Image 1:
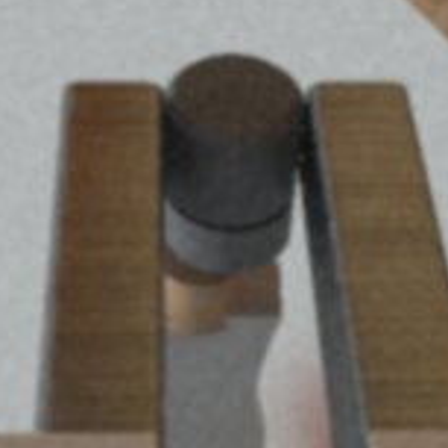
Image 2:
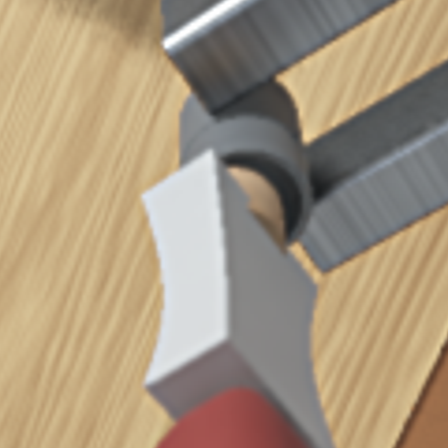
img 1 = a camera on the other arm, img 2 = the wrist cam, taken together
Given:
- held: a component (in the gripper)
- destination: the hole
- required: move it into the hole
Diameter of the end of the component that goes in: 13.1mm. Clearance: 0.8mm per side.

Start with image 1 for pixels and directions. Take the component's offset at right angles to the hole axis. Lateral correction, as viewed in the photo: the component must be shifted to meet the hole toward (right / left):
Right
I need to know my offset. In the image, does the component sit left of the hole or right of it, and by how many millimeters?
Left of it, 3.7 mm
